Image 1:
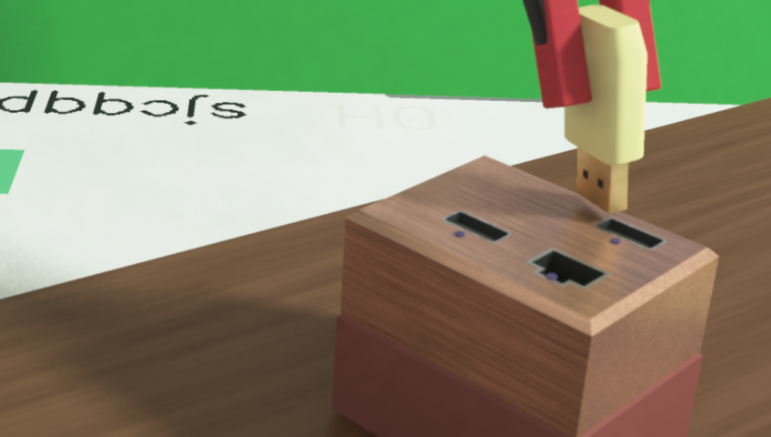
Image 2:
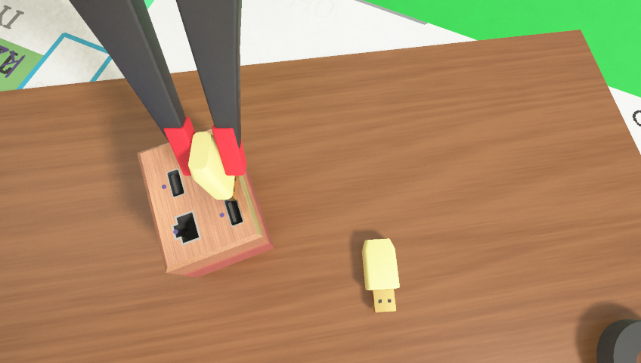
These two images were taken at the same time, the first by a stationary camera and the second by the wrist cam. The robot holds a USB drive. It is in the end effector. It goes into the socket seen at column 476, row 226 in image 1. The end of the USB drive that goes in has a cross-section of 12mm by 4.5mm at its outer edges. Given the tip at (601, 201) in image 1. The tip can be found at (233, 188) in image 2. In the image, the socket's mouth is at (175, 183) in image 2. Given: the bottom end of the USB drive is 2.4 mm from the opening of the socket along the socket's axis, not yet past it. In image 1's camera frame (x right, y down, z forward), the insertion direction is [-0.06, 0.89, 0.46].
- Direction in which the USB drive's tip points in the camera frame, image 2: [0.05, 0.37, 0.93]
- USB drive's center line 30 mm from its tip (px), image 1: (604, 63)
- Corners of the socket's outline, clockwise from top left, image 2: (167, 172), (178, 169), (184, 193), (173, 197)
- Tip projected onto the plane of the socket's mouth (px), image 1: (600, 212)
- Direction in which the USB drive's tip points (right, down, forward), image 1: [0.05, 0.90, 0.44]
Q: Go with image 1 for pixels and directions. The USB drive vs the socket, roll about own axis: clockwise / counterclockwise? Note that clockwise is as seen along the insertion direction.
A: Clockwise
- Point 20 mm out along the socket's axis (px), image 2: (157, 168)
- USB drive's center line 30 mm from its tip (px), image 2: (209, 161)
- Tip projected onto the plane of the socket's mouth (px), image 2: (234, 189)
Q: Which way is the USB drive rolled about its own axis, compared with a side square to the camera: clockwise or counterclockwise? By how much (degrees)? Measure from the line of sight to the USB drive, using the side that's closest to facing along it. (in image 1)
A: Counterclockwise, 35°
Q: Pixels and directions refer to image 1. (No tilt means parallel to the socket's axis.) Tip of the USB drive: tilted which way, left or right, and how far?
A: 6° to the right
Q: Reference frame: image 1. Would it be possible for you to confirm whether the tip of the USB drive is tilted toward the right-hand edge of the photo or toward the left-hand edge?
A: It is tilted toward the right-hand edge.
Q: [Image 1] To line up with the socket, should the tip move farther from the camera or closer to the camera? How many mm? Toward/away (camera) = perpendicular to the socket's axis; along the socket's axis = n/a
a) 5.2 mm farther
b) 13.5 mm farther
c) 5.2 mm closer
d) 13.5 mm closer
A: d
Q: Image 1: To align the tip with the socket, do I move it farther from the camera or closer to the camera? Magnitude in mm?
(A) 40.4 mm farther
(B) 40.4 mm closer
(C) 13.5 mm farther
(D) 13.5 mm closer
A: D
